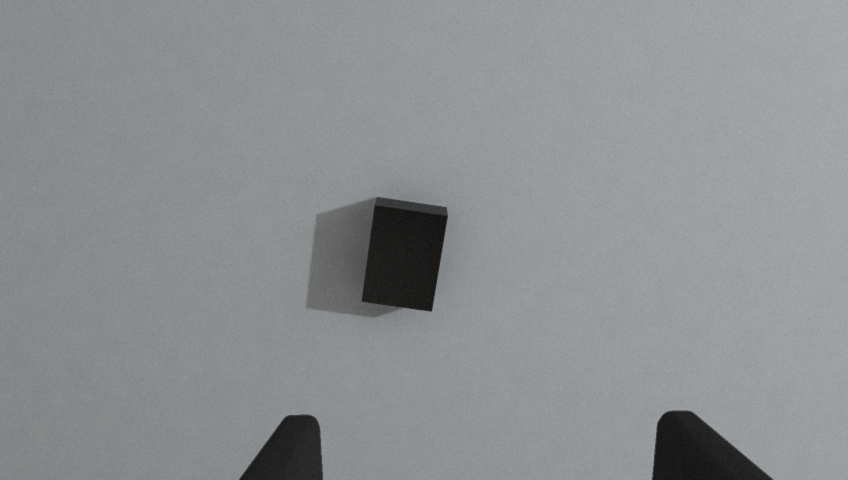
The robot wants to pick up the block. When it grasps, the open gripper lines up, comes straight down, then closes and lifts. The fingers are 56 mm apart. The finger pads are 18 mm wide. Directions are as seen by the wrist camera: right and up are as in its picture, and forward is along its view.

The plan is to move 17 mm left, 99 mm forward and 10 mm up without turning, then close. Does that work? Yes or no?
No

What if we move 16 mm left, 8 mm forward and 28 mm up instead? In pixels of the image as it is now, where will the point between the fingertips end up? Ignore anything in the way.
(393, 284)

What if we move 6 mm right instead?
(520, 456)

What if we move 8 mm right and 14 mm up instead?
(536, 371)

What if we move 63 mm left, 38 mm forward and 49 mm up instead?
(190, 184)
